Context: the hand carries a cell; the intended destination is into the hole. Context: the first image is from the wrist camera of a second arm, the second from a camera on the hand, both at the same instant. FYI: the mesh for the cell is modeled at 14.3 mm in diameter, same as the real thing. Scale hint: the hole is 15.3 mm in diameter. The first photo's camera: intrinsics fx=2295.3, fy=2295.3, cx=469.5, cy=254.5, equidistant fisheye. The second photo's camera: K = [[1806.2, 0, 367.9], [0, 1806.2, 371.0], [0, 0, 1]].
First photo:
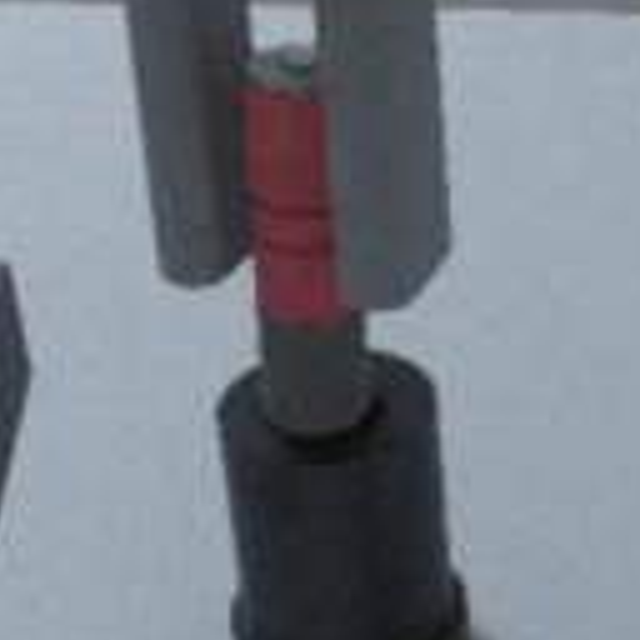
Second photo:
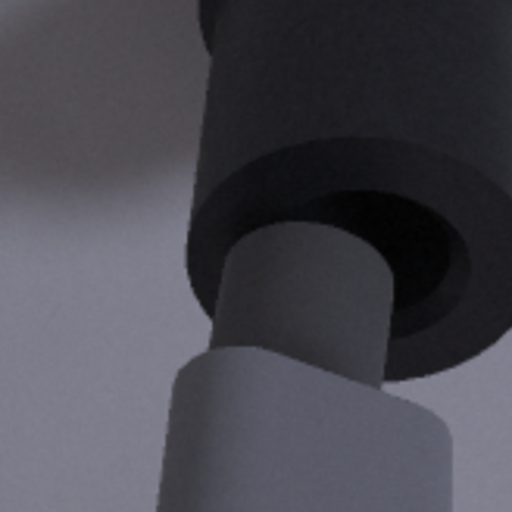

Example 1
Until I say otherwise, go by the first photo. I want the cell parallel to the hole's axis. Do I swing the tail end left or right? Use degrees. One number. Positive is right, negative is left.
-3
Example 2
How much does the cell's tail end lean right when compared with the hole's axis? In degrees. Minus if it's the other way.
3
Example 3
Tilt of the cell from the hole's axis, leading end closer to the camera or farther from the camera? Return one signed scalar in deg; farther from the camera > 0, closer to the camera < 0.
4
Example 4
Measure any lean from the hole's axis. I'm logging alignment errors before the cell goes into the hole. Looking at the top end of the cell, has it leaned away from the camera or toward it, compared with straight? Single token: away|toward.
toward
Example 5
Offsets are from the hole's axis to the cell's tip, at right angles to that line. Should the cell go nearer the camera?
No
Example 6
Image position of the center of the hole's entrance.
(326, 403)
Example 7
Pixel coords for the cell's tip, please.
(315, 404)
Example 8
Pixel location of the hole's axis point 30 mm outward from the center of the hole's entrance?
(305, 203)
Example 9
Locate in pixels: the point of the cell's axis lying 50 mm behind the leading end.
(300, 66)
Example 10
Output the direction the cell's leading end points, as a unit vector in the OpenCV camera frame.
[0.00, 0.85, 0.53]
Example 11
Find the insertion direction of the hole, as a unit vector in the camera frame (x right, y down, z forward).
[0.06, 0.88, 0.47]
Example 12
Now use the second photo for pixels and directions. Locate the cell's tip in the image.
(309, 277)
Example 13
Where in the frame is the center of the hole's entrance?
(361, 269)
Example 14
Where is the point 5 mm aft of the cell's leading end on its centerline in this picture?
(302, 322)
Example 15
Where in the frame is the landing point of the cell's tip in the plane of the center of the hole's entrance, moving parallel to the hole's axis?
(311, 255)
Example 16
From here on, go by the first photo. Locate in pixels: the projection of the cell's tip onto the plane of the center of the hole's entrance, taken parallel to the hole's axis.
(317, 421)
